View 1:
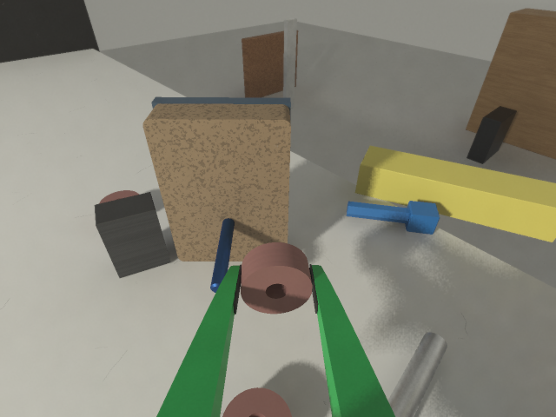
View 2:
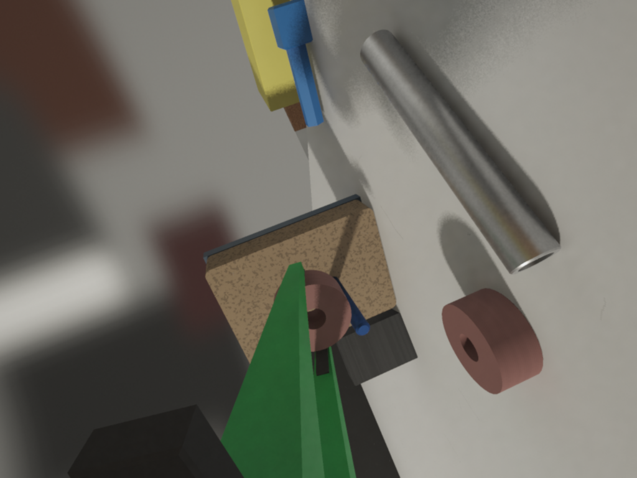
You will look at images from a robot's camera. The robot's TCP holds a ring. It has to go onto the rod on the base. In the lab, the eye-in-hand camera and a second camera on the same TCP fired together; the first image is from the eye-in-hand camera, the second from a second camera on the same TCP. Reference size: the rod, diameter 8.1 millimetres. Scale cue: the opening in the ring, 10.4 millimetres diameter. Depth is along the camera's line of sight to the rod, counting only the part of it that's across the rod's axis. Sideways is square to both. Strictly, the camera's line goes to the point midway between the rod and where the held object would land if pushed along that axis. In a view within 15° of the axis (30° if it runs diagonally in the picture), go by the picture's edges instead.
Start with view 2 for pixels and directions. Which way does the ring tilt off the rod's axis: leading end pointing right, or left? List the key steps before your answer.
Leading end at (308, 301)
10 mm back along its center line: (312, 312)
If it were straight, that would be at (313, 313)
The difference has a component of 0.9 px left
At about 2.23 px/mm, that's 0.9 / 2.23 = 0.4 mm
Its back end leans asin(0.4 / 10) = 2° that way, so its leading end points right
Final answer: Right
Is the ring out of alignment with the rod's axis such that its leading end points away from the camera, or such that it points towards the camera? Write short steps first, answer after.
If it were straight, the ring would be seen about 33° from end-on
It's seen about 30° from end-on
Its back end leans 33 - 30 = 3° towards the camera, so its leading end points away from the camera
Final answer: Away
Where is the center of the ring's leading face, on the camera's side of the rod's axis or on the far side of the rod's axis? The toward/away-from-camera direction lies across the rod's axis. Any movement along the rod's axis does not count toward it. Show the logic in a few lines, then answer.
View 2: leading end at (308, 301), rod at (363, 330)
View 1: leading end at (275, 266), rod at (217, 289)
Let g be the gap along the axis, d the offset away from view 2's camera, and s the offset to the right in view 2
s ≈ -17.3 mm
In view 2 it looks -24.6 mm out along the axis: 0.66 g + 0.75 d + 0.05 s = -24.6
In view 1 it looks 26.2 mm across the axis (right is positive): -0.94 d + 0.34 s = 26.2
Solving: g = 2.8 mm, d = -34.1 mm
Final answer: Camera's side
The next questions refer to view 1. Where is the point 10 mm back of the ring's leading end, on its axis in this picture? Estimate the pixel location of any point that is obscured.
(276, 282)
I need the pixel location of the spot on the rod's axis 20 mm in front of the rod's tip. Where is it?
(212, 322)
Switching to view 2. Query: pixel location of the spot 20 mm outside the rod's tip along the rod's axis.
(379, 354)
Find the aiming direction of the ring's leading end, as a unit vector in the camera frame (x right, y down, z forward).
[-0.19, -0.32, 0.93]
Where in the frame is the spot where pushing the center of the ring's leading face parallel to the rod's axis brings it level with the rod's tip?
(307, 298)
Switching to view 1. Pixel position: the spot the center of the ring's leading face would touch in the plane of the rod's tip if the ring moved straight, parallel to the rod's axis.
(275, 262)
